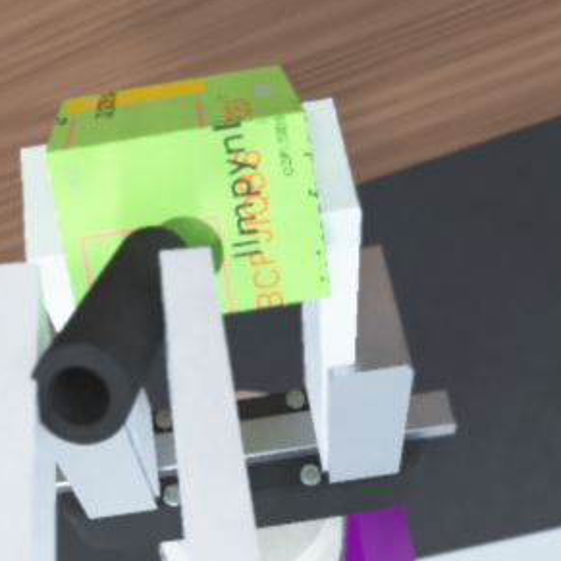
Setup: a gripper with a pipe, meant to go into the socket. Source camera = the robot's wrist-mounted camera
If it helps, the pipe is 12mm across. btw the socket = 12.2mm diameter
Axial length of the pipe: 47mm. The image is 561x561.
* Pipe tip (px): (154, 263)
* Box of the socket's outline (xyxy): [144, 216, 223, 291]
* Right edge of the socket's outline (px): (223, 252)
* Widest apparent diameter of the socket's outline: 79 px
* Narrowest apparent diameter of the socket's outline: 75 px
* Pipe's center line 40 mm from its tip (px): (93, 370)
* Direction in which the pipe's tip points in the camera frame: [0.18, -0.15, 0.97]
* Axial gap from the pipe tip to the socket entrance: 3.5 mm
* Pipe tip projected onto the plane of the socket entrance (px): (154, 255)
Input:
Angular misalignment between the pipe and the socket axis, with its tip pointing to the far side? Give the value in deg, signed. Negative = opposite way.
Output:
3
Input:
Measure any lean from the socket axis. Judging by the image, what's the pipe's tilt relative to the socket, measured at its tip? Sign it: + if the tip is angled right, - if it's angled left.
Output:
10°
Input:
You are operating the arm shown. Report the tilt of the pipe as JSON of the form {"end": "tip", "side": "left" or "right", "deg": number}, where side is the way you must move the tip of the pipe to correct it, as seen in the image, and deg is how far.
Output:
{"end": "tip", "side": "left", "deg": 10}
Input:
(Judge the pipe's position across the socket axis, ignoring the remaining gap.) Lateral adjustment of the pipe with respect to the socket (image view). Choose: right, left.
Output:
Right
